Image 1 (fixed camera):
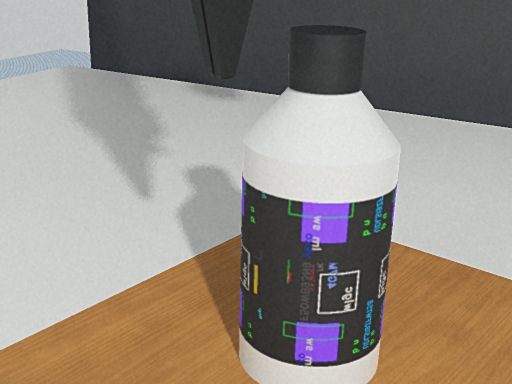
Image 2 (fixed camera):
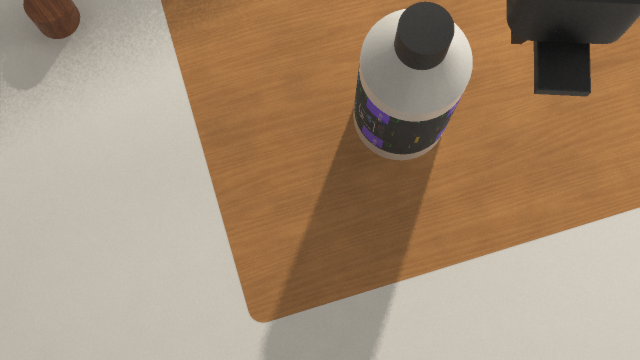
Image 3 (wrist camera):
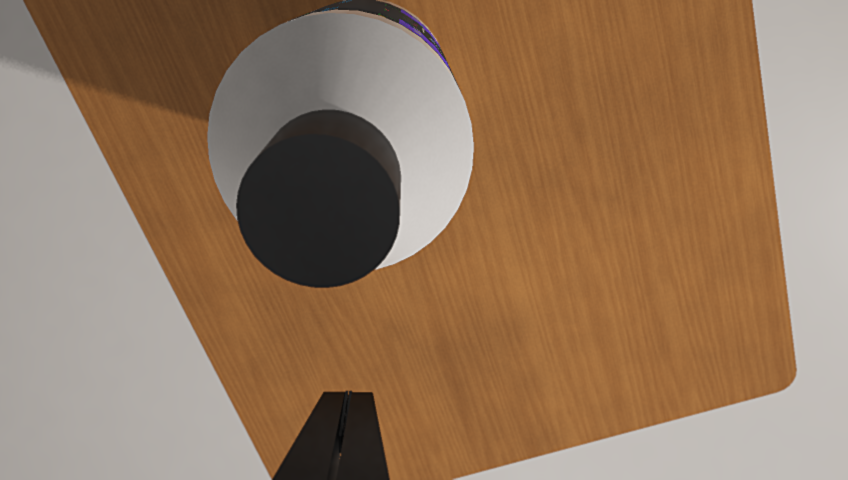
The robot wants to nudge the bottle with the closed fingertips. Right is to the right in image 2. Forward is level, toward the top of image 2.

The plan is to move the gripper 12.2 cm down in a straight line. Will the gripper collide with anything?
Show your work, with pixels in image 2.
Path of the gripper's tip: (515, 35) to (472, 110)
Height above the table: 12.8 cm to 0.6 cm
After 10.7 cm, the body of the gripper hits the bottle at (467, 55).
Answer: Yes.
